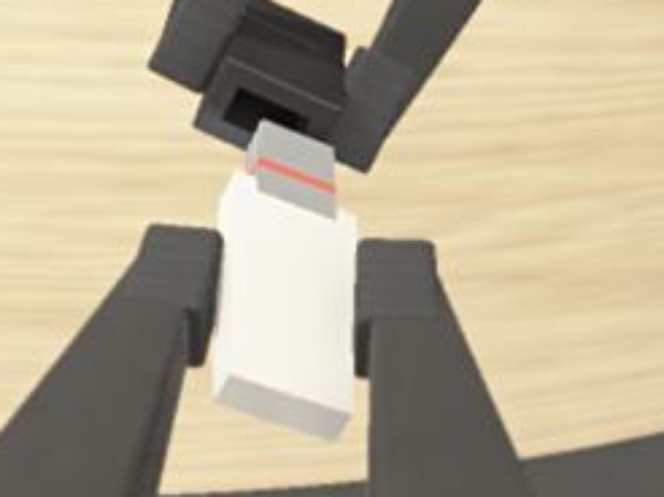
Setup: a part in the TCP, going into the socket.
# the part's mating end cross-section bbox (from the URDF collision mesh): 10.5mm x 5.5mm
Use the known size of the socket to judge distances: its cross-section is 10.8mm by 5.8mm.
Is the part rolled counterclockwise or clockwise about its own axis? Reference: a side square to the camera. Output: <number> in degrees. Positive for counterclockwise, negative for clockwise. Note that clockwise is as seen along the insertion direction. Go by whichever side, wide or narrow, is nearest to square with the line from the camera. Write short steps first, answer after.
Across its tip, its midline runs from x=255, y=135 to x=323, y=162
Square to the camera, that would run from x=252, y=147 to x=326, y=150
So it's rolled about 22° clockwise
Final answer: -22
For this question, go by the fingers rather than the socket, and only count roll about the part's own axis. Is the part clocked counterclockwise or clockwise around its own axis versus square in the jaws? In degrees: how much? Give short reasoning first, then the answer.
Across its tip, its midline runs from x=255, y=135 to x=323, y=162
Square in the fingers, that would run from x=252, y=147 to x=326, y=150
So it's rolled about 22° clockwise
Final answer: Clockwise, 22°
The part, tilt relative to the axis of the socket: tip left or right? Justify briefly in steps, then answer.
Tip at x=289, y=148
50 mm back along its center line: x=284, y=365
If it were straight, that would be at x=256, y=357
The difference has a component of 28.2 px right
At about 10.18 px/mm, that's 28.2 / 10.18 = 2.8 mm
Its back end leans asin(2.8 / 50) = 3° that way, so its tip points left
Final answer: Left
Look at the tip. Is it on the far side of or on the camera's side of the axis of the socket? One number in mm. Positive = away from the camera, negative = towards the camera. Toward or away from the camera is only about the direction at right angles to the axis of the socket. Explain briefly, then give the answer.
Tip at x=289, y=148, socket at x=265, y=119
Gap along the axis ≈ 1.4 mm
Pushed straight in, it lands at x=290, y=144
Its miss has a component of 20.0 px away from the camera
Scale that way ≈ 6.45 px/mm
Offset = 20.0 / 6.45 = 3.1 mm
Final answer: 3.1
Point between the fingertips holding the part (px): x=289, y=263
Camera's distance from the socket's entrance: 17.4 cm
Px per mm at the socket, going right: 7.4
